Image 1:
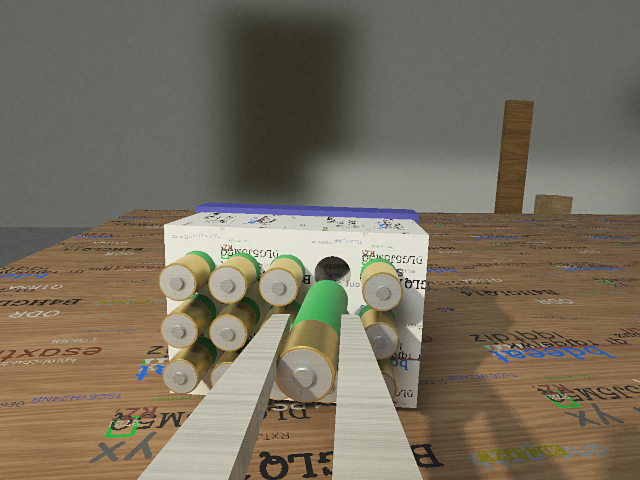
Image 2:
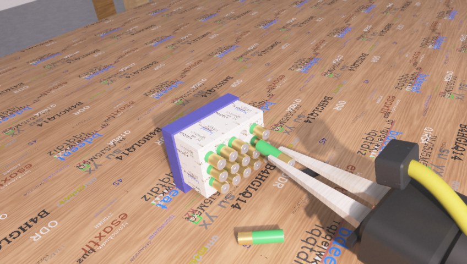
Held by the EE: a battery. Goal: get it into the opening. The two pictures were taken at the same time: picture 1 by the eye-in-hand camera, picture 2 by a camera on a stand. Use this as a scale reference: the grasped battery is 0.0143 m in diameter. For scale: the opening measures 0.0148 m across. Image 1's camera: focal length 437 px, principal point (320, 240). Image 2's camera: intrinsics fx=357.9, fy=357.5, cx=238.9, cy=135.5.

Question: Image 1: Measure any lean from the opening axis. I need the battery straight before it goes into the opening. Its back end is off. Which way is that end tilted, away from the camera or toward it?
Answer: Away from the camera.

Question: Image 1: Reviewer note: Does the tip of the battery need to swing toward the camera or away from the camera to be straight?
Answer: The tip needs to swing 3° away from the camera.

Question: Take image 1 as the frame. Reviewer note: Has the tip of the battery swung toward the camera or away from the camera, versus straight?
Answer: The tip has swung 3° toward the camera.

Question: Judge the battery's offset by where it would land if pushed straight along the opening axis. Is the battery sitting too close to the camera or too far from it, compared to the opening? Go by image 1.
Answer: Too far

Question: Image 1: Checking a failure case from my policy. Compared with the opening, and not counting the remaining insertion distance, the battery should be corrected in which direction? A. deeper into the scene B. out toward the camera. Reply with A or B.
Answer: B

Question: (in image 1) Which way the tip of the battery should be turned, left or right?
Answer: It should be turned to the left.
